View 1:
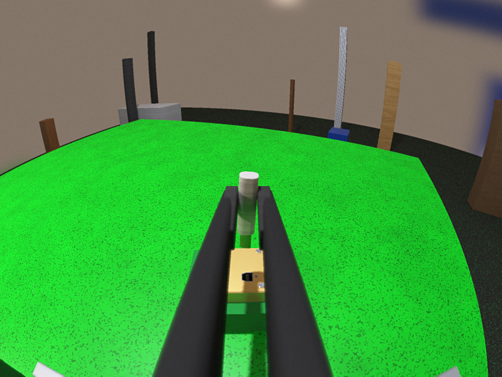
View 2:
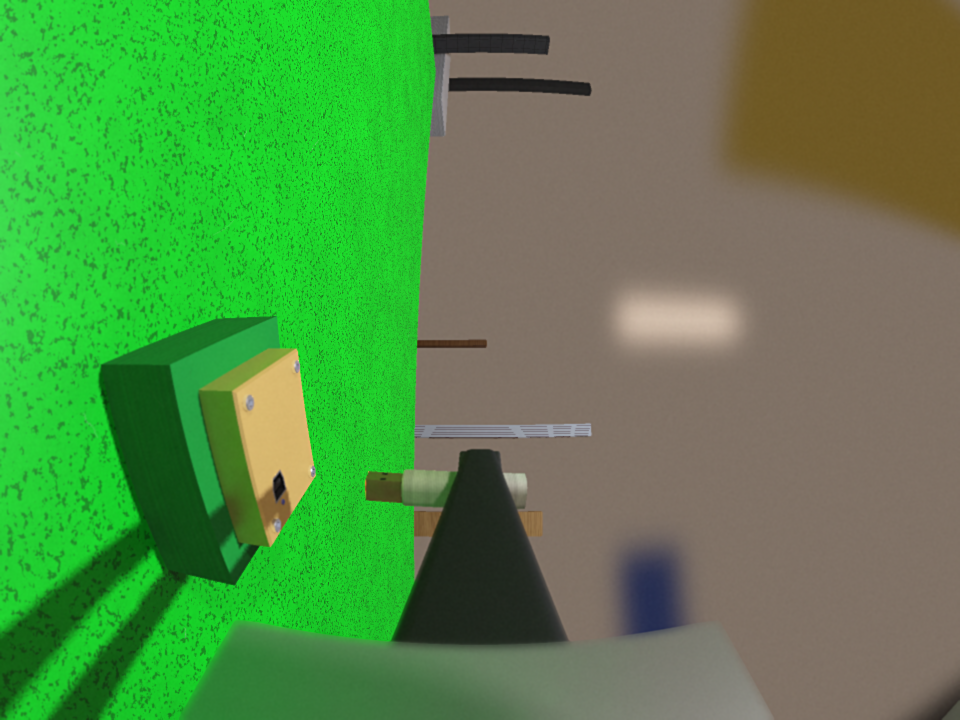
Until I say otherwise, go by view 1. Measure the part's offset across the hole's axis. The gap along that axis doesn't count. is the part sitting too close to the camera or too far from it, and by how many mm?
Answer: too far from the camera, 2.7 mm

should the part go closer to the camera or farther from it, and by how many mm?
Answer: closer to the camera, 2.7 mm

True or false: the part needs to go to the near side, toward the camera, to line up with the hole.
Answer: True

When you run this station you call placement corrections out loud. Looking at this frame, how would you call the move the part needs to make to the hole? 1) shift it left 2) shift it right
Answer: 2

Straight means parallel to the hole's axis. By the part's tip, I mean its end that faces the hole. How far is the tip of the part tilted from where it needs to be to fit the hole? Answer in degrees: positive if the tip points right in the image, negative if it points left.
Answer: -3°

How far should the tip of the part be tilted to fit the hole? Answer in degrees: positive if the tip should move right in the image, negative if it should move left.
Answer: +3°

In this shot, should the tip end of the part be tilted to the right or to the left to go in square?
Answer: It should be tilted to the right.

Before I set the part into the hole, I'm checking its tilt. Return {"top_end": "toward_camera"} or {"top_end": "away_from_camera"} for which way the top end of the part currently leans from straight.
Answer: {"top_end": "away_from_camera"}
